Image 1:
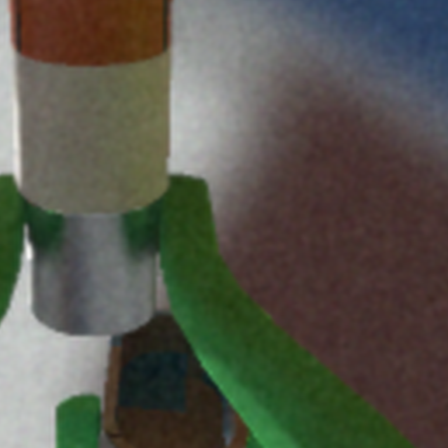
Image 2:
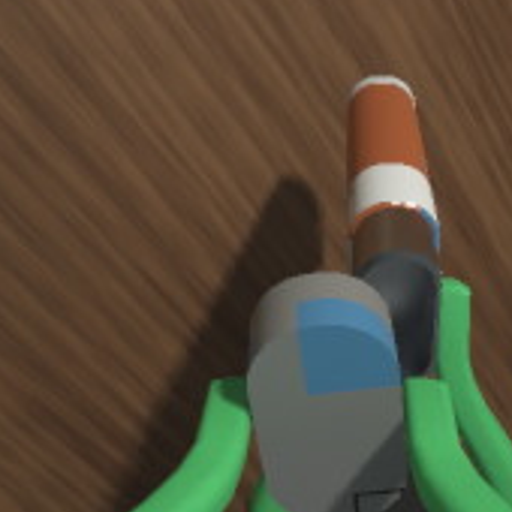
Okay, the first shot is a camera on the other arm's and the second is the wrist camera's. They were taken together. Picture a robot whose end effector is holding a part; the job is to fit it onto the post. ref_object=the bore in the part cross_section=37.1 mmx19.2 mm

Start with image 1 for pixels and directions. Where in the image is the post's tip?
(92, 263)
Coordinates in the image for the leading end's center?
(175, 380)
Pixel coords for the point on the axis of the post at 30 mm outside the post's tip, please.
(93, 428)
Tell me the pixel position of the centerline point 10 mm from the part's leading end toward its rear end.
(170, 428)
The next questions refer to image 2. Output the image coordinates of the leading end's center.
(327, 373)
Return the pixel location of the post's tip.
(396, 324)
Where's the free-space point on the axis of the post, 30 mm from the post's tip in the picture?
(405, 420)
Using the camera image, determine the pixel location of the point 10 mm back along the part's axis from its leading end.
(329, 411)
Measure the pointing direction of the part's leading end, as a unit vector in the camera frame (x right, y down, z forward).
[-0.04, -0.52, 0.85]
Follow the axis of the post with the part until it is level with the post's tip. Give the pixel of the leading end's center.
(329, 284)
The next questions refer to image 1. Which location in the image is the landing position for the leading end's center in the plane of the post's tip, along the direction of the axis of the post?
(179, 229)
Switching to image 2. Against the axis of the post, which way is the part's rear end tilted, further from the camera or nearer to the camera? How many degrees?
0 deg
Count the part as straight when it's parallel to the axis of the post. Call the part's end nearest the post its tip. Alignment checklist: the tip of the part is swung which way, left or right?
left
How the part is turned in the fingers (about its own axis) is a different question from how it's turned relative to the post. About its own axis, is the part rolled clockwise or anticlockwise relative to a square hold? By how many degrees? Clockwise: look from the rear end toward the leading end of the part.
6 deg anticlockwise
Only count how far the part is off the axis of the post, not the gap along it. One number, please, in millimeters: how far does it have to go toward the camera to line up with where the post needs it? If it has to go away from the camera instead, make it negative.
-10 mm
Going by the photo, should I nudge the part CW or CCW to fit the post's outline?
Nudge it 6° CW.
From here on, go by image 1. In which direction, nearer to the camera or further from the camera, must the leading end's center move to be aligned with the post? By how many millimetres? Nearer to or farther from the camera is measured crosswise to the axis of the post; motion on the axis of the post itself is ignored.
11 mm nearer
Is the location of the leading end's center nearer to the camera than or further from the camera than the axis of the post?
Further
